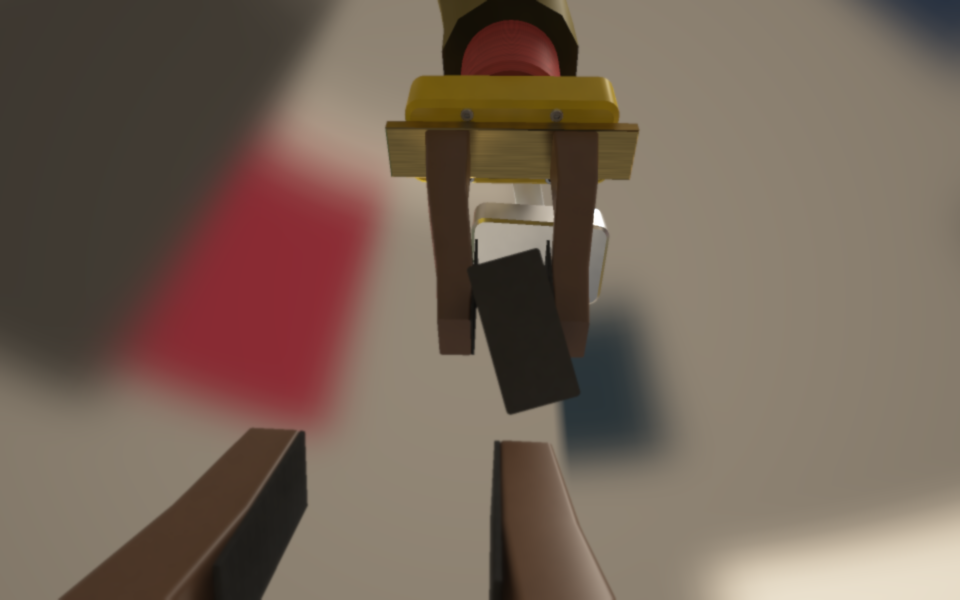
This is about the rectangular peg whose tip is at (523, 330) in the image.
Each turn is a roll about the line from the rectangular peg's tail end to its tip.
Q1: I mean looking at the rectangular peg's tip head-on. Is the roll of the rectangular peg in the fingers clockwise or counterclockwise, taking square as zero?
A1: Counterclockwise
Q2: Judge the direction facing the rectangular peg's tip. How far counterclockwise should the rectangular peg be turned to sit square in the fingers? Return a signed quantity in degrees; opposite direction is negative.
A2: -17
